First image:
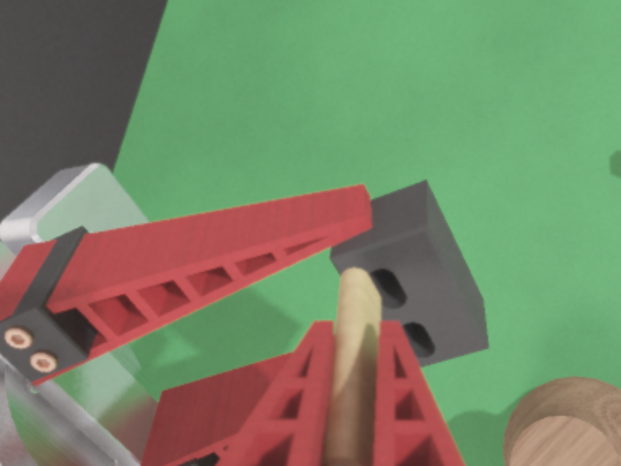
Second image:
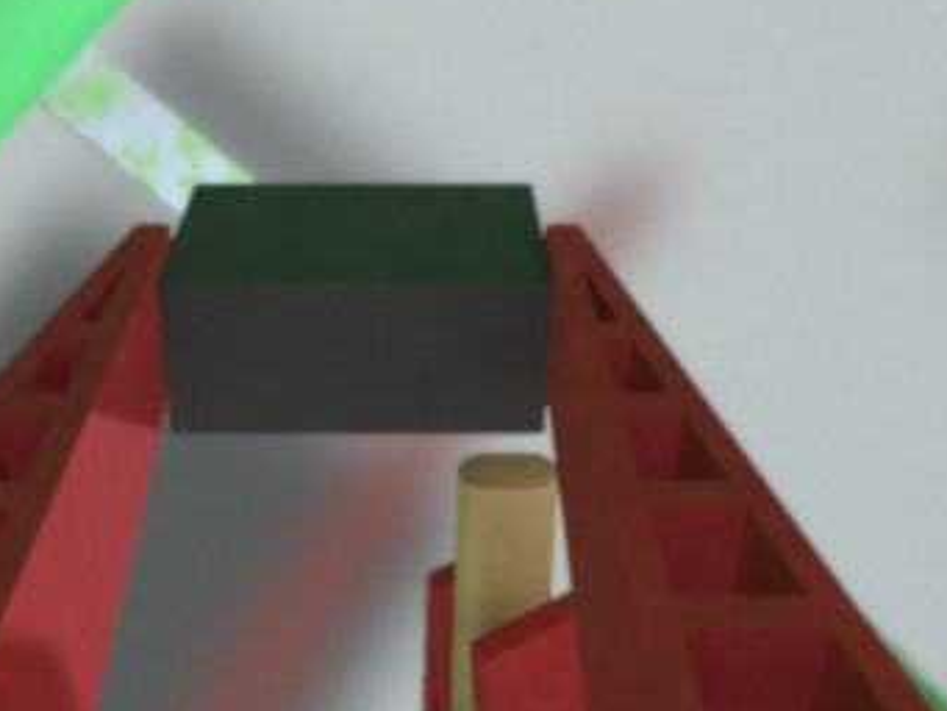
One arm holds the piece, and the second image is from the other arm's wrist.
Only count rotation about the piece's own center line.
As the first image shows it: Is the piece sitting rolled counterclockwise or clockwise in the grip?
counterclockwise
